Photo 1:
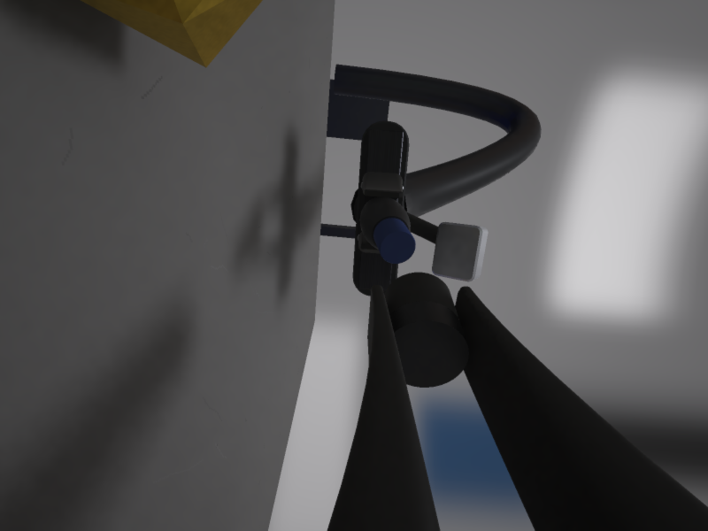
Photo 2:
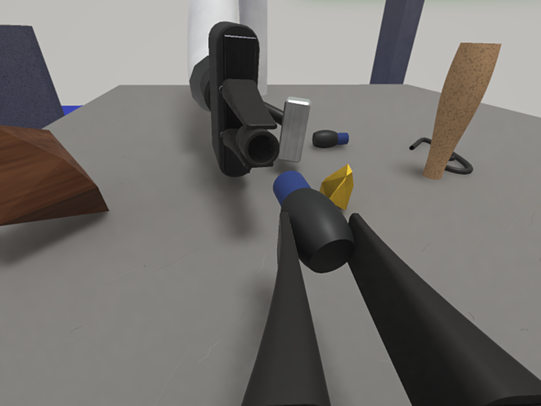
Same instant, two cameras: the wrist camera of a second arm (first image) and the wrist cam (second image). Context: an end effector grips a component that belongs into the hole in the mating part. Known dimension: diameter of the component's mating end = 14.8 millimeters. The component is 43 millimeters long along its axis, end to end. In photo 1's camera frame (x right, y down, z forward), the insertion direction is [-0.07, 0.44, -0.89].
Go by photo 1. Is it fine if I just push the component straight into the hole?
No. Tilt the component's tail end 10 deg right and 3 deg away from the camera, pivoting on its leading end. Shift the component 4 mm right and 2 mm away from the camera. Then slide it straight in.
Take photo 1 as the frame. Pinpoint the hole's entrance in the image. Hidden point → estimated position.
(417, 302)
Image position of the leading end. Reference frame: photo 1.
(397, 247)
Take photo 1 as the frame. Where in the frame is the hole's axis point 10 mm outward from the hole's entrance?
(414, 285)
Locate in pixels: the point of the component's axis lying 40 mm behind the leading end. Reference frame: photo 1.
(380, 215)
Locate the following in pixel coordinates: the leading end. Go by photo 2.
(288, 184)
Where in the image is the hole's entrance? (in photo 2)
(262, 149)
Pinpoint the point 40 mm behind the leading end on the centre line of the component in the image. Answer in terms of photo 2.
(328, 250)
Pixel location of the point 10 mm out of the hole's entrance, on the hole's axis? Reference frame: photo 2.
(267, 155)
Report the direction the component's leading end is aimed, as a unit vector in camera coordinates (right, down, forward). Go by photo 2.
[-0.30, -0.61, 0.73]
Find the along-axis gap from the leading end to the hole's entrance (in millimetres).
38 mm
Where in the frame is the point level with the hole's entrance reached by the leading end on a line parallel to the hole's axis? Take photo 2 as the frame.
(263, 157)
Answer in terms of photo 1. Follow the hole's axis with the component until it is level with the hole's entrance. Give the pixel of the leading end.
(402, 298)
